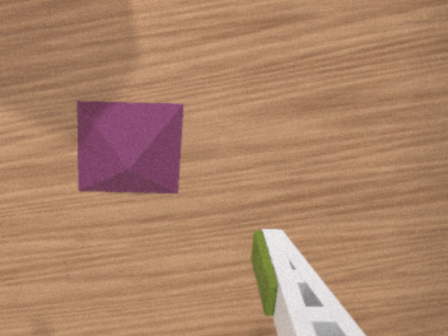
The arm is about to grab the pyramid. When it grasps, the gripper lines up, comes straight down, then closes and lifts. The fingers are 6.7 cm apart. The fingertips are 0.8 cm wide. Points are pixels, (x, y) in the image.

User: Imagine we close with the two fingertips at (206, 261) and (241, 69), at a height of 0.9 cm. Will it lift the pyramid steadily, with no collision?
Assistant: No
